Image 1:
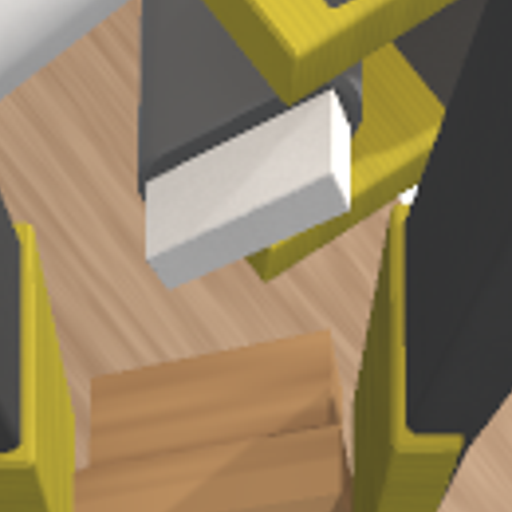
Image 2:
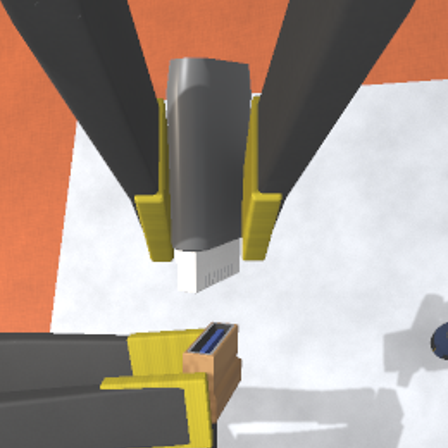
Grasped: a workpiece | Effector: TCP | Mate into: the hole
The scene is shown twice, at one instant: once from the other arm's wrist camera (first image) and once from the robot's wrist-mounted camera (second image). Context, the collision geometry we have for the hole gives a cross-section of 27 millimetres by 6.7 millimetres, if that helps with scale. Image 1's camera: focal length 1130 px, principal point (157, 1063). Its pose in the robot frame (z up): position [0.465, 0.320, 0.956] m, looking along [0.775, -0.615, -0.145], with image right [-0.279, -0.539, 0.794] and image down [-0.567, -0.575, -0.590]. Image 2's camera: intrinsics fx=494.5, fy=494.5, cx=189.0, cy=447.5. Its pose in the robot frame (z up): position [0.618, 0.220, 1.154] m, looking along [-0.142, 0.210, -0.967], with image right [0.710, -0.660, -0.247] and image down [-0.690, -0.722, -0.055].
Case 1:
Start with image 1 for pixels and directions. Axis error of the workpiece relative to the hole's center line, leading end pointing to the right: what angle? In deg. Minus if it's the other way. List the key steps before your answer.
Leading end at (245, 236)
20 mm back along its center line: (246, 96)
If it were straight, that would be at (246, 96)
The difference has a component of 0.0 px to the left
At about 7.63 px/mm, that's 0.0 / 7.63 = 0.0 mm
Its back end leans asin(0.0 / 20) = 0° that way
Answer: 0

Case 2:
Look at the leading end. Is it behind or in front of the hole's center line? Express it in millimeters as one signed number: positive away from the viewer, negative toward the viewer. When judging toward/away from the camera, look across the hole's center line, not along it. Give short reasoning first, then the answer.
Image 1: leading end at (245, 236), hole at (216, 379)
Image 2: leading end at (210, 281), hole at (212, 337)
Let g be the gap along the axis, d the offset away from image 1's camera, and s the offset to the right in image 1
s ≈ 3.4 mm
In image 1 it looks 15.9 mm out along the axis: 0.8 g - 0.61 d + 0.01 s = 15.9
In image 2 it looks -0.8 mm across the axis (right is positive): 1.0 d - 0.05 s = -0.8
Solving: g = 19.4 mm, d = -0.6 mm
Answer: -0.6

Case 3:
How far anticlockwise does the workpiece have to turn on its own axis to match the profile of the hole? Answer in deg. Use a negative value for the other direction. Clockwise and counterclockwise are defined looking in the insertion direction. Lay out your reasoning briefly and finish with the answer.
Across its leading end, its midline runs from (156, 276) to (342, 192)
Matched to the hole, that would run from (147, 259) to (348, 212)
So it's rolled about 13° clockwise
Answer: 13

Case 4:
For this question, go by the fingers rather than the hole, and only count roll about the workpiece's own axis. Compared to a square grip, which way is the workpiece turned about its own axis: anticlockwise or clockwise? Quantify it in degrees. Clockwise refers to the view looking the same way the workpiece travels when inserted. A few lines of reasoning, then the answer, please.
Across its leading end, its midline runs from (156, 276) to (342, 192)
Square in the fingers, that would run from (142, 234) to (347, 238)
So it's rolled about 31° clockwise
Answer: 31° clockwise
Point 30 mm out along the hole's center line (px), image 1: (219, 167)
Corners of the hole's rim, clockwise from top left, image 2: (214, 323), (232, 325), (209, 353), (189, 351)
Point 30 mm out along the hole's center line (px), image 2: (213, 242)
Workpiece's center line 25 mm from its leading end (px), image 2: (210, 190)
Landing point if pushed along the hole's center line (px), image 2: (209, 341)
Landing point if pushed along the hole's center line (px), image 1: (243, 375)
